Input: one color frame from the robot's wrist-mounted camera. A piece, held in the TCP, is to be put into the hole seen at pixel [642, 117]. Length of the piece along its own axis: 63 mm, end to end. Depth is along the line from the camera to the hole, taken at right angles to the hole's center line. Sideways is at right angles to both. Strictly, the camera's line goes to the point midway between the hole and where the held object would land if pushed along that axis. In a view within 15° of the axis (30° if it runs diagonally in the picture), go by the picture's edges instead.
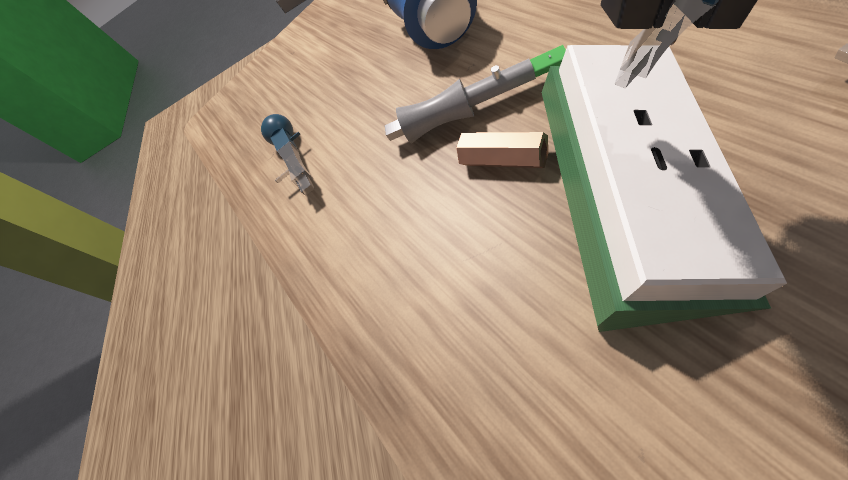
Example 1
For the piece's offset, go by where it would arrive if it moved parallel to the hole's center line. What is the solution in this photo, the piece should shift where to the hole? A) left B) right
B

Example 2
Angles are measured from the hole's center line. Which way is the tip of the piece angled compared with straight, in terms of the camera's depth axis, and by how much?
Away from the camera, 19°

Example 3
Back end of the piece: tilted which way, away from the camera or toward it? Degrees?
Toward the camera, 19°

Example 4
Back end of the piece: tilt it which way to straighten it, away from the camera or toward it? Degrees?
Away from the camera, 19°

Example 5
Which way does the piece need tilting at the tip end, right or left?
Right

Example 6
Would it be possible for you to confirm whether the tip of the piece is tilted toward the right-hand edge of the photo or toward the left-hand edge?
It is tilted toward the left-hand edge.

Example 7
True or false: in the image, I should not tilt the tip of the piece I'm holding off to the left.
True

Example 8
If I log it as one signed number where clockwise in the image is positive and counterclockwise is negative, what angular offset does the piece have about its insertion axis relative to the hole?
24°

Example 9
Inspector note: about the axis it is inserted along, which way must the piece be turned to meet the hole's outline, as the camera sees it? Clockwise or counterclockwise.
counterclockwise
